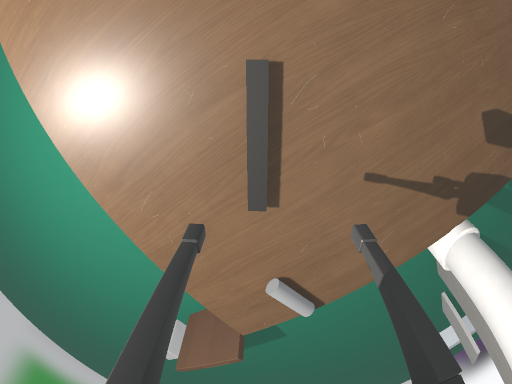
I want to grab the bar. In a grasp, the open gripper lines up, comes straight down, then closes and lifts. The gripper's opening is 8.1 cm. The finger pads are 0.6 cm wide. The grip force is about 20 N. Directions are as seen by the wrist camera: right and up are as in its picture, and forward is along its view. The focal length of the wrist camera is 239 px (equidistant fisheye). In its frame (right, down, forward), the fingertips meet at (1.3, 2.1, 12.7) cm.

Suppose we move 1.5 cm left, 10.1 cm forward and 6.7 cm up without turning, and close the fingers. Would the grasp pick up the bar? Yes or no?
No

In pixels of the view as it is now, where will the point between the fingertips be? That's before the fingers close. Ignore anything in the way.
(253, 144)

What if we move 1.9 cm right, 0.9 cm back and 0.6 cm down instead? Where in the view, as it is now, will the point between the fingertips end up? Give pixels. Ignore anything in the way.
(317, 245)

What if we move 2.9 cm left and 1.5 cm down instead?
(226, 258)

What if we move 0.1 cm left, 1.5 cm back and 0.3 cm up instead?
(280, 230)

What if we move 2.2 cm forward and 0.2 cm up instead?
(276, 222)
